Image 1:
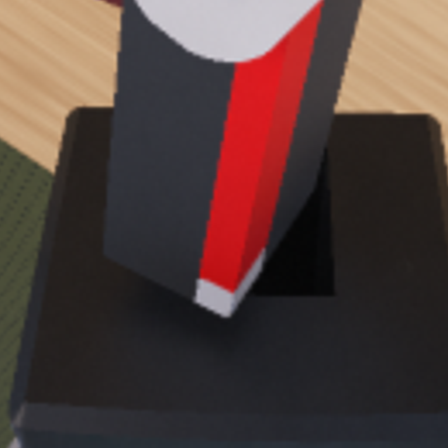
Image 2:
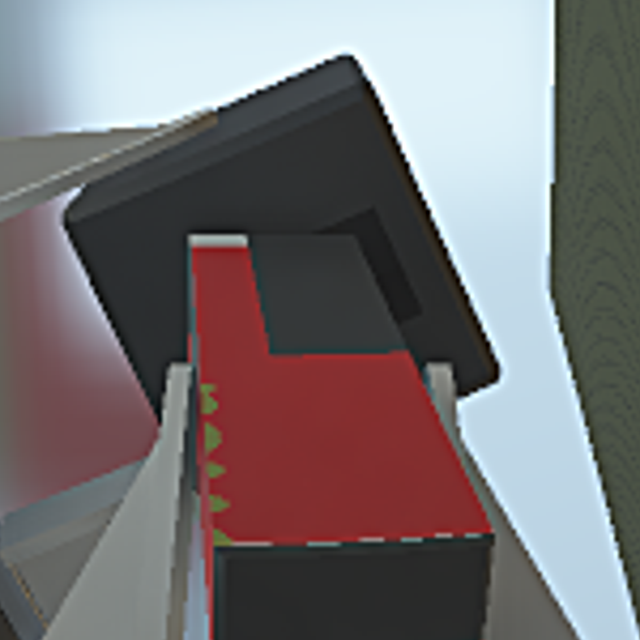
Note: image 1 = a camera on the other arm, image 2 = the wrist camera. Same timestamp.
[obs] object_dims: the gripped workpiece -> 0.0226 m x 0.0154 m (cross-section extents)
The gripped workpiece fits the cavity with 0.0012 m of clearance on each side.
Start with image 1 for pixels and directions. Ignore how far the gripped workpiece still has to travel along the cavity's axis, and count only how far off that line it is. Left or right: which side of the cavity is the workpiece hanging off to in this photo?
left
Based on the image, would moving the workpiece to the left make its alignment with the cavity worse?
Yes
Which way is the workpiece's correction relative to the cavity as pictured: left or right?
Right
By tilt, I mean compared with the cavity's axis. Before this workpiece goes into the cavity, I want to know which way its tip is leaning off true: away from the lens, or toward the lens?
Toward the lens
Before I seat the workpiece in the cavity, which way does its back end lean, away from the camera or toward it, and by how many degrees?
Away from the camera, by 2 degrees.
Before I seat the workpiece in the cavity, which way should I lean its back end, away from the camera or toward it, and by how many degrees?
Toward the camera, by 2 degrees.
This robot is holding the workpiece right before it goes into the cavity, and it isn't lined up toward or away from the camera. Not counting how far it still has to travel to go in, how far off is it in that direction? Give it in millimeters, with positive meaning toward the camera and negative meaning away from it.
+5.0 mm
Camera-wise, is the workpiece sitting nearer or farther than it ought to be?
nearer
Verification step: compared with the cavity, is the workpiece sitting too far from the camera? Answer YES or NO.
NO
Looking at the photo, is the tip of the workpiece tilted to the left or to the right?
To the left.
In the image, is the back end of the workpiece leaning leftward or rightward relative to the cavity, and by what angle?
Rightward, 7°
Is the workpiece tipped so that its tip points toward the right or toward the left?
Its tip points toward the left.
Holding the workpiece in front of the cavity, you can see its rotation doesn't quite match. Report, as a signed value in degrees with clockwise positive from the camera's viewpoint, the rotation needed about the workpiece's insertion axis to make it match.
-25 degrees
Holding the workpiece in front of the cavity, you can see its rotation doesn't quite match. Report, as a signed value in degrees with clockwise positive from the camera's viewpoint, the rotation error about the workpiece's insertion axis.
+25 degrees
